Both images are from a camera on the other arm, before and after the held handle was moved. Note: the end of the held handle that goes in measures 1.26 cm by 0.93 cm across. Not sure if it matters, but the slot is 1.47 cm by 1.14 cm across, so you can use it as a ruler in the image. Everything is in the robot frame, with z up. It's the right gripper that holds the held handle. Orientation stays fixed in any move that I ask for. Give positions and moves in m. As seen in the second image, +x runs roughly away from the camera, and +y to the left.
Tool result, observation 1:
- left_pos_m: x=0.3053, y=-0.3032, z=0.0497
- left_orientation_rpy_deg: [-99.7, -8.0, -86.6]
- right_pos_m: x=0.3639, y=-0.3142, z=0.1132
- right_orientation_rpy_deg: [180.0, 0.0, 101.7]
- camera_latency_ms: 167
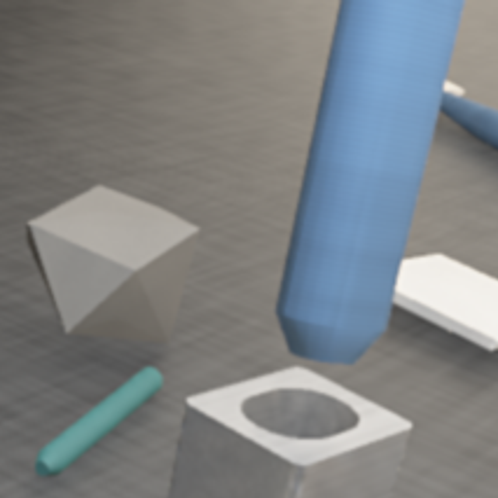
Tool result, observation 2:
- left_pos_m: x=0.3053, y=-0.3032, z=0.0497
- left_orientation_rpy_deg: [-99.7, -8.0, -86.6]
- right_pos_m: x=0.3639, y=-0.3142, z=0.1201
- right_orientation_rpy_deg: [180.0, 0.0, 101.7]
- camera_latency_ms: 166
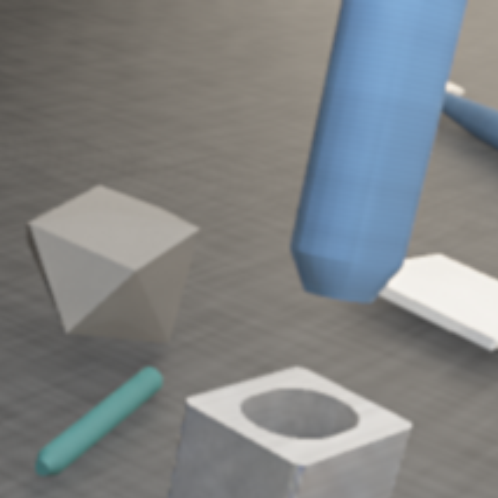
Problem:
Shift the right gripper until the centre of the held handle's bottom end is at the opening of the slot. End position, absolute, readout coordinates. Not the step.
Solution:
x=0.3665, y=-0.3137, z=0.1055
